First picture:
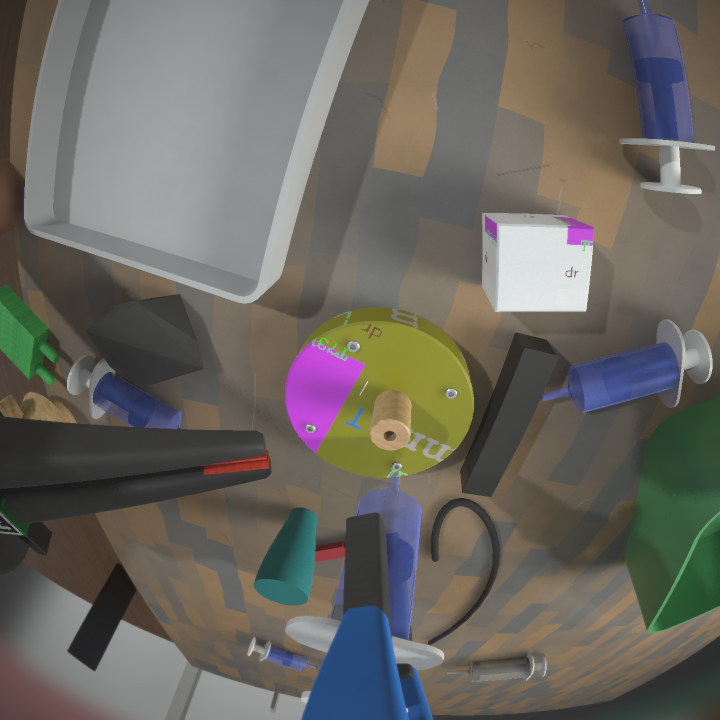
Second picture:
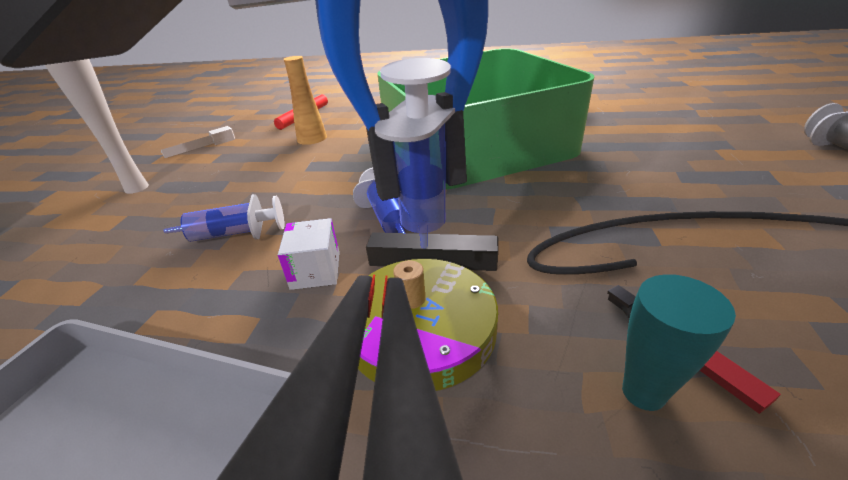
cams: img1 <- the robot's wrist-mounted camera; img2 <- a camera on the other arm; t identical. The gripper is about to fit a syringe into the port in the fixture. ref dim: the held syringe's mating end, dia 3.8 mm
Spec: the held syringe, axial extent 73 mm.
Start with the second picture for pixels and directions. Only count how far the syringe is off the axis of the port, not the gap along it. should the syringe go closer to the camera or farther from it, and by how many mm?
closer to the camera, 2.3 mm
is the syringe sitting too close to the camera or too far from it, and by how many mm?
too far from the camera, 2.3 mm
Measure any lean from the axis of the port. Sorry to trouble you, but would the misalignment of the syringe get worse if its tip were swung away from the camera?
Yes
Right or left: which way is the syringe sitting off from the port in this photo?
right
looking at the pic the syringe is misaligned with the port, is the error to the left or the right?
to the right
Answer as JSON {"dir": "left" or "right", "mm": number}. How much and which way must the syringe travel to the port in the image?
{"dir": "left", "mm": 8.0}
